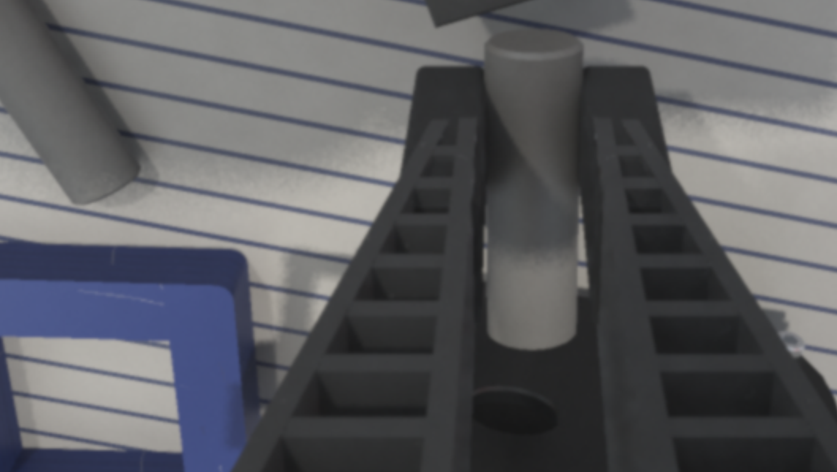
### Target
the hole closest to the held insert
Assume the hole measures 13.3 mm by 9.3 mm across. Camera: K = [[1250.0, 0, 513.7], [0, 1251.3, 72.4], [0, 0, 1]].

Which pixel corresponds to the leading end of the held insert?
(531, 333)

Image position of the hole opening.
(512, 409)

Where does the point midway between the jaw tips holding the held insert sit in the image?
(532, 119)

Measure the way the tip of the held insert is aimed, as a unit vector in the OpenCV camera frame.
[0.00, 0.90, 0.44]

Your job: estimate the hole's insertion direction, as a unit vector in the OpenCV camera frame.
[-0.16, 0.89, 0.42]

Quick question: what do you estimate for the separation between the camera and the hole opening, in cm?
18.6 cm

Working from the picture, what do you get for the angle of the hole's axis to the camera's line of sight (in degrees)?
51 degrees

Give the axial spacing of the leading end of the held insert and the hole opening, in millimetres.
9.9 mm

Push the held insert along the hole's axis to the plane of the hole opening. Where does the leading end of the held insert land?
(520, 387)

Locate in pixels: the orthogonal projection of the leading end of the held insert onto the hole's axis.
(524, 354)

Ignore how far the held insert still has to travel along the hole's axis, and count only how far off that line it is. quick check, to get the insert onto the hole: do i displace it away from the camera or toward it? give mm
toward the camera, 5.3 mm

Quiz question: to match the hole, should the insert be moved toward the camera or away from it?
Toward it

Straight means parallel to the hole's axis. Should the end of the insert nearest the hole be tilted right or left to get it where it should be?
left

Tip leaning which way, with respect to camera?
Away from the camera.
